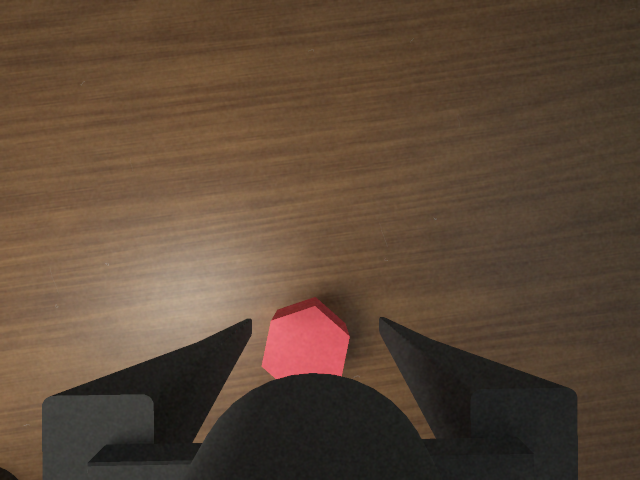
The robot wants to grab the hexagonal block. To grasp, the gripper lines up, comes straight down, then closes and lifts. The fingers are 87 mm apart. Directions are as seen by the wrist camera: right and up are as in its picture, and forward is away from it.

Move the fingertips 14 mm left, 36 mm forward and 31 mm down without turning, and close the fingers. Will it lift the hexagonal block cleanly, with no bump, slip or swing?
Yes

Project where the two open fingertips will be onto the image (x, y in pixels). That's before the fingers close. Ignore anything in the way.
[247, 347] and [351, 346]

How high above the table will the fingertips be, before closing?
19 mm

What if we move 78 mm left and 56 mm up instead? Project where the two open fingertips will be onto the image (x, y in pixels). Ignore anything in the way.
[136, 244] and [264, 243]

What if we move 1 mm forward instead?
[252, 325] and [378, 324]

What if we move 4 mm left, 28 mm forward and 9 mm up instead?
[257, 301] and [365, 300]

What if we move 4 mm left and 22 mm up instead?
[245, 294] and [372, 292]
